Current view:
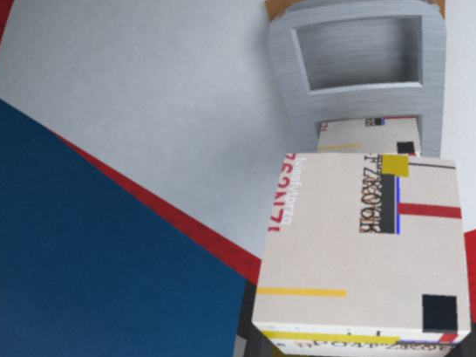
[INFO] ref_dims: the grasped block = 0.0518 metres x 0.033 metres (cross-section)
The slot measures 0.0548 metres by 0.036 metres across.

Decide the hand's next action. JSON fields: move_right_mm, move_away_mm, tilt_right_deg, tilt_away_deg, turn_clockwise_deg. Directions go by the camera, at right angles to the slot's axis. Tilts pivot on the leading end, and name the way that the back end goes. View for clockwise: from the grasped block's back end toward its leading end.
{"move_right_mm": -5.5, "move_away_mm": -16.7, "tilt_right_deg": 2, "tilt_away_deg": -6, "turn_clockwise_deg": -6}
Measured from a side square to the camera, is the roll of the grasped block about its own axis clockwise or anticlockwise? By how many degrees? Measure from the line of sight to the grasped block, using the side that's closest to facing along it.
anticlockwise, 1.4°
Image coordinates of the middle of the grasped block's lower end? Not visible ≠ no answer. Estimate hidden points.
[369, 186]
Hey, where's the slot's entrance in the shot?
[359, 55]
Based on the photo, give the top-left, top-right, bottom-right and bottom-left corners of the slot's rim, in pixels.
[295, 30], [417, 18], [418, 83], [310, 92]
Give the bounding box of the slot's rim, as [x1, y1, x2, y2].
[295, 18, 418, 92]
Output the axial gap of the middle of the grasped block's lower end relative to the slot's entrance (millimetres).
78.2 mm
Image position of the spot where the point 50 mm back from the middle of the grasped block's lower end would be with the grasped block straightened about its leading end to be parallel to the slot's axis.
[368, 320]
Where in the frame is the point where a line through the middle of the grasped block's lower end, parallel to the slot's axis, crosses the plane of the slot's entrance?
[370, 84]
